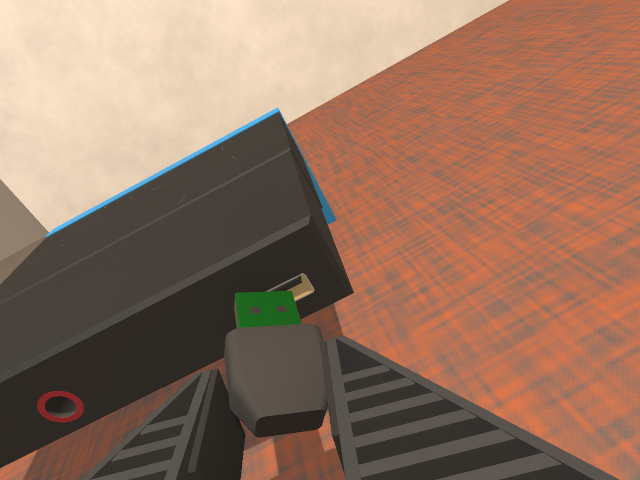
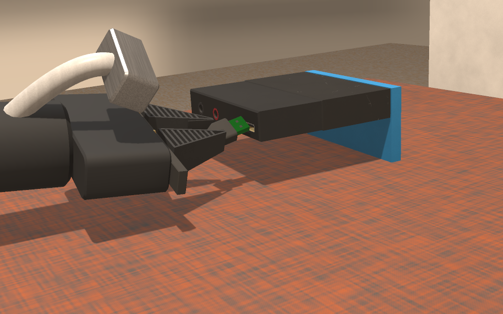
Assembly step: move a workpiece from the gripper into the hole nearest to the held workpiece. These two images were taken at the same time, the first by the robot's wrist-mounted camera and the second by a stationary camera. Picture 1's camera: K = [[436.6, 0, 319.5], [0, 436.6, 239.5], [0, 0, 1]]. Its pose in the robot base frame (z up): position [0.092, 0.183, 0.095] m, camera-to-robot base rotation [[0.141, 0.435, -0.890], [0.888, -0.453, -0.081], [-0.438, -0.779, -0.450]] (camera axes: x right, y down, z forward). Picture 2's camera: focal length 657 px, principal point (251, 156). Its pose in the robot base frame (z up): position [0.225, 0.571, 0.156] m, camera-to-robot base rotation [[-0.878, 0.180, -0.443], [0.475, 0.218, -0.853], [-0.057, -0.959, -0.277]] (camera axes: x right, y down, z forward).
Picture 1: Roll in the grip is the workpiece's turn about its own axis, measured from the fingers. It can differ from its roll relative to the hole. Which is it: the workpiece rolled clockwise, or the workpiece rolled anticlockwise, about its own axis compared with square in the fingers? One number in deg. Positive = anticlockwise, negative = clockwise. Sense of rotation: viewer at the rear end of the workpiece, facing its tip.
-23
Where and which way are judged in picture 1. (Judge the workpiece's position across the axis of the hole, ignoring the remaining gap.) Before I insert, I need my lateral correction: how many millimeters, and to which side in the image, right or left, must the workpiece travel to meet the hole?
4.4 mm, right
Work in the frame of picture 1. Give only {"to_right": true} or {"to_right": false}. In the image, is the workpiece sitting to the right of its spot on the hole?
{"to_right": false}
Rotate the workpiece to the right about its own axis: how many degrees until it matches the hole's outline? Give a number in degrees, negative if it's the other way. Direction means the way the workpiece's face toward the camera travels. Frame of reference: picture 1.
-34
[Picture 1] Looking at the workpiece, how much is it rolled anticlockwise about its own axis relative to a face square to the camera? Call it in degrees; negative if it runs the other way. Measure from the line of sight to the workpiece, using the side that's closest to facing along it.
-15
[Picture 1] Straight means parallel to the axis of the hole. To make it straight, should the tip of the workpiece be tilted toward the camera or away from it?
The tip should be tilted 9° away from the camera.
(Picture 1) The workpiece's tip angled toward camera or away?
toward
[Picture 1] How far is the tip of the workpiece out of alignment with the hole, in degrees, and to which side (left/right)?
6 degrees, left
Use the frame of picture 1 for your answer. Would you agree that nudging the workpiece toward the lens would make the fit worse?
Yes
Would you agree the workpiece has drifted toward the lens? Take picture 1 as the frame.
Yes
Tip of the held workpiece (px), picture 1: (263, 299)
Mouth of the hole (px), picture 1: (283, 295)
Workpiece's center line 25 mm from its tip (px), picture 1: (284, 398)
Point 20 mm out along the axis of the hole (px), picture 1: (290, 357)
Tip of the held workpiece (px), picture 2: (245, 123)
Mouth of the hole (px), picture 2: (250, 127)
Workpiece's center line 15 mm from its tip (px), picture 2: (227, 130)
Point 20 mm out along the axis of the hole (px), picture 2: (225, 131)
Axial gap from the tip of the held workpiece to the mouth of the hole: 1.7 mm
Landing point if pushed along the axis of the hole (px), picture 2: (247, 122)
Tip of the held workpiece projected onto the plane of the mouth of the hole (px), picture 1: (262, 294)
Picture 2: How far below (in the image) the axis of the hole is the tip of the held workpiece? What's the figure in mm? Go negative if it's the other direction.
-3.3
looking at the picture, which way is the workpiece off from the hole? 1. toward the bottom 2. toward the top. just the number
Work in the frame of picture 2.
2
